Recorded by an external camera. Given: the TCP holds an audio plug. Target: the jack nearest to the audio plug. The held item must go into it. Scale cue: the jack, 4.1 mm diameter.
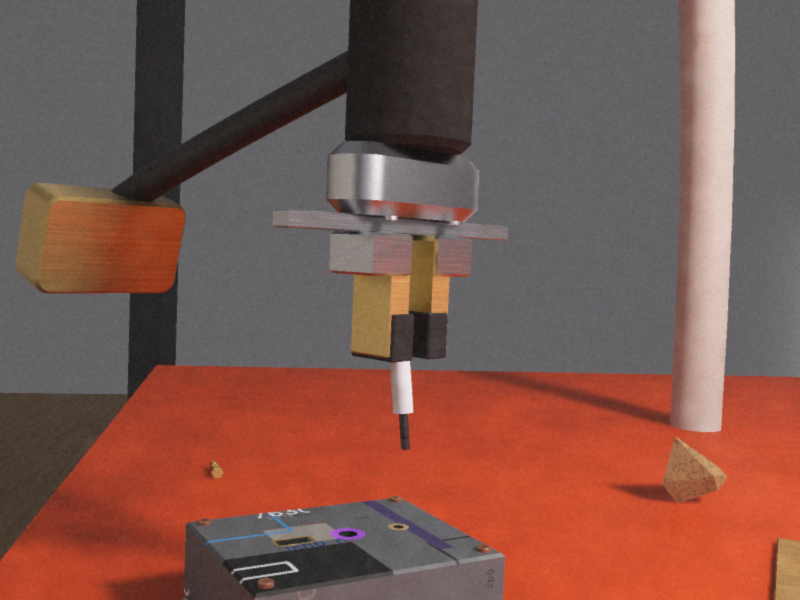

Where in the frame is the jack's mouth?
(398, 526)

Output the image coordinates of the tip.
(405, 449)

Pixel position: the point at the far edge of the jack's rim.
(398, 525)

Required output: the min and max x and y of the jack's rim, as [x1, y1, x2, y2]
[393, 525, 403, 528]

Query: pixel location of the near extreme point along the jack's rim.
(398, 528)

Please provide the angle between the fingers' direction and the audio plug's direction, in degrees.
7

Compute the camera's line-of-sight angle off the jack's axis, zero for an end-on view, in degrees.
72

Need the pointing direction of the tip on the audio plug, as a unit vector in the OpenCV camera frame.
[0.07, 1.00, 0.00]

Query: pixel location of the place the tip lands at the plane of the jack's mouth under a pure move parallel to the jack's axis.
(402, 525)

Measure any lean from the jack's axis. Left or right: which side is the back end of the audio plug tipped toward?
Left

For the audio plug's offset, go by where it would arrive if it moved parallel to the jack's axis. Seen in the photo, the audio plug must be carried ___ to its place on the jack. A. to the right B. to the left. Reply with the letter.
B

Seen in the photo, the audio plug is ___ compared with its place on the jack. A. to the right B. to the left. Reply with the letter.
A
